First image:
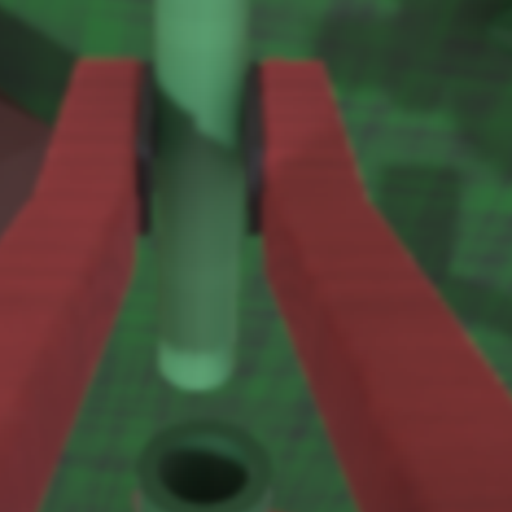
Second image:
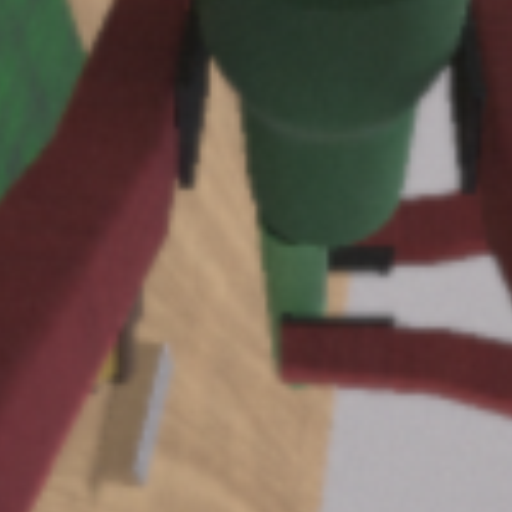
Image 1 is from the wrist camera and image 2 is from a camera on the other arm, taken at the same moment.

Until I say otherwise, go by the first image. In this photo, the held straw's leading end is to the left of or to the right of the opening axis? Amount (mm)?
1 mm left

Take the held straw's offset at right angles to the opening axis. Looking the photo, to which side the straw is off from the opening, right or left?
Left

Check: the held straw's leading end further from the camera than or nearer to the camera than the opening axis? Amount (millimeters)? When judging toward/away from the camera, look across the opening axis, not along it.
4 mm further

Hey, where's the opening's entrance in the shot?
[204, 469]

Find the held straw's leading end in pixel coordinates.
[196, 362]

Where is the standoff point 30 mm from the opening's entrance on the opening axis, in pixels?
[207, 317]

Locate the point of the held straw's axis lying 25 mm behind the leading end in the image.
[198, 218]

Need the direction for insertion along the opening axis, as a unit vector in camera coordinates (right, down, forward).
[-0.01, 0.85, 0.53]

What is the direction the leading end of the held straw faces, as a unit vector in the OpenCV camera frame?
[-0.01, 0.85, 0.53]

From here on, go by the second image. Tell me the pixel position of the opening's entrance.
[326, 173]

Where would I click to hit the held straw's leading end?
[292, 210]

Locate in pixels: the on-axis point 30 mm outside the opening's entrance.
[324, 248]

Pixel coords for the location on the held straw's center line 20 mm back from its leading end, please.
[294, 255]

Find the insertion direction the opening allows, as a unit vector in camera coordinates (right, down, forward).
[0.00, -0.48, -0.88]

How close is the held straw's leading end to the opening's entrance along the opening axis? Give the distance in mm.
17 mm

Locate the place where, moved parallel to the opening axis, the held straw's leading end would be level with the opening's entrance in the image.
[290, 162]

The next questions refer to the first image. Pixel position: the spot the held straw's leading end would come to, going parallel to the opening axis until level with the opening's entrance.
[195, 446]

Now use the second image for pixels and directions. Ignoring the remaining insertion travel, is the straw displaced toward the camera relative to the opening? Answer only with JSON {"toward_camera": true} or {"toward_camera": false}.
{"toward_camera": false}

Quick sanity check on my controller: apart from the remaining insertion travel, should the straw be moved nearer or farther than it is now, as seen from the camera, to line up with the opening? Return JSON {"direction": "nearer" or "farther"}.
{"direction": "nearer"}
